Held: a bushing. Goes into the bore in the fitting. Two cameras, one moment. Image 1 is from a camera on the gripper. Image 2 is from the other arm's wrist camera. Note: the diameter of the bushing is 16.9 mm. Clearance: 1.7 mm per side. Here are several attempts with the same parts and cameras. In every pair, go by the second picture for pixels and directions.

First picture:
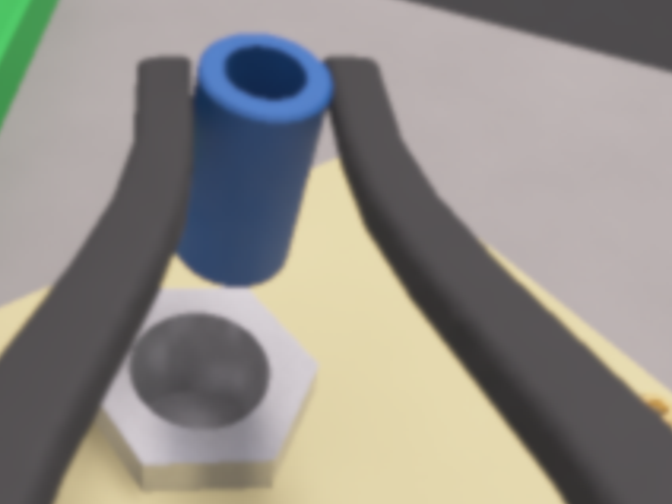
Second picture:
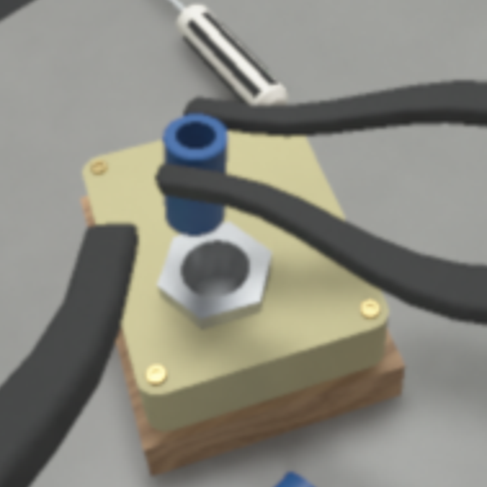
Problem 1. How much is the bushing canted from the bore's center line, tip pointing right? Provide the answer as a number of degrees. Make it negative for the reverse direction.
-6

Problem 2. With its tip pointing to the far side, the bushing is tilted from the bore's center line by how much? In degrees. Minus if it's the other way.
-2
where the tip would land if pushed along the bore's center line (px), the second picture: (200, 255)

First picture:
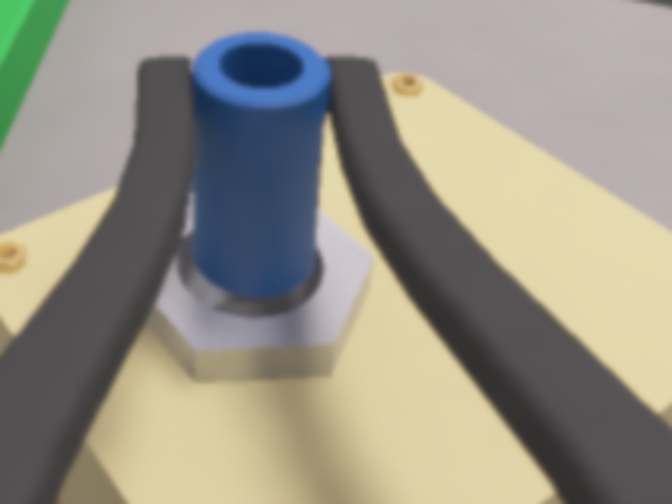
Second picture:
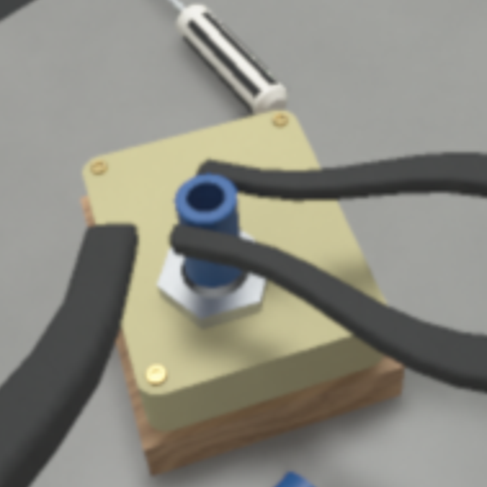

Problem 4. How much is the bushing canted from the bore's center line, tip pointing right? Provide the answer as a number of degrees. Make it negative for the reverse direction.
0

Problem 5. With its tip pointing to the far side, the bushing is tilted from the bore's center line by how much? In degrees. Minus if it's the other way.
0
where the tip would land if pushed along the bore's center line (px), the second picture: (214, 266)

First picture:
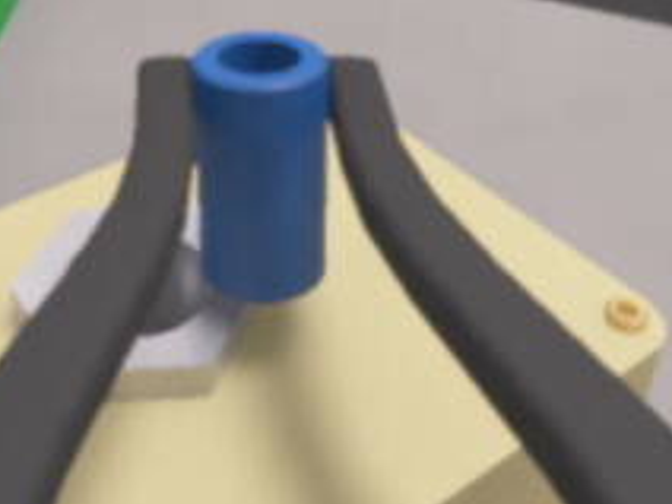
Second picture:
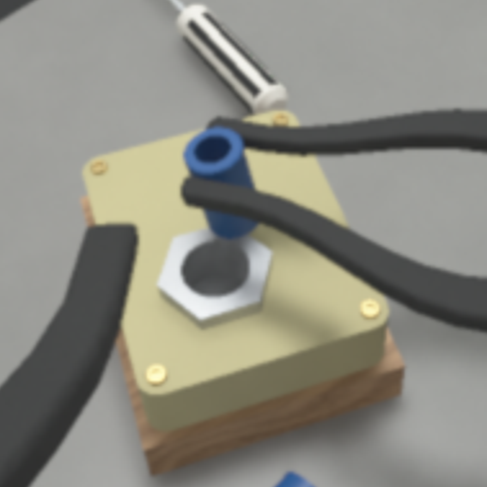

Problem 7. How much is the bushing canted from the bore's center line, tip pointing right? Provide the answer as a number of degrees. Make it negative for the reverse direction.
8
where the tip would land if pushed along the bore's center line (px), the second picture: (235, 224)

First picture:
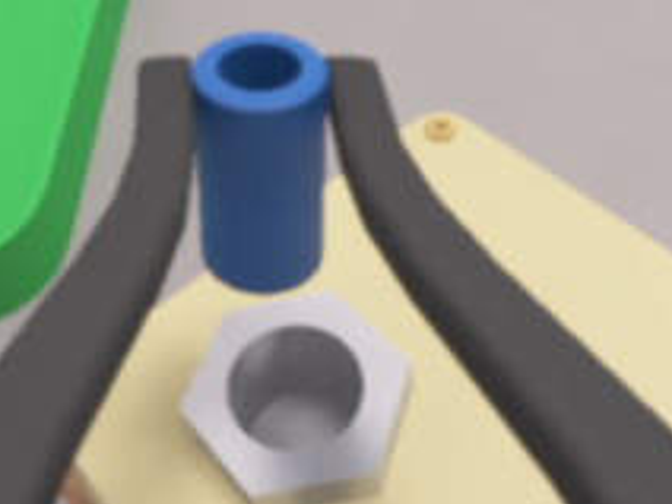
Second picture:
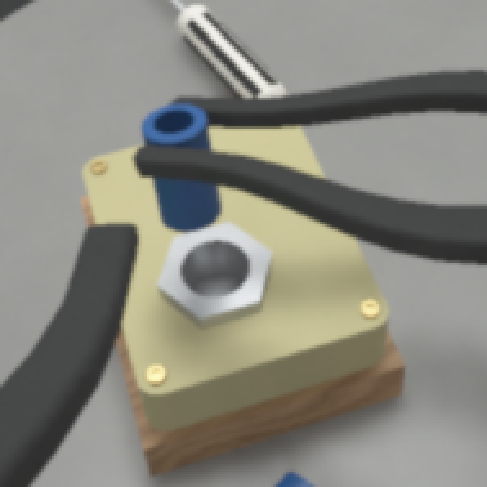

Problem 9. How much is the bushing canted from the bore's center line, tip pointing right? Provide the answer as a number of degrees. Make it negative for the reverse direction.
2

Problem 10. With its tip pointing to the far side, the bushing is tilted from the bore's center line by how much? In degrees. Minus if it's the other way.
-11
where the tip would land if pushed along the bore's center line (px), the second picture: (199, 265)
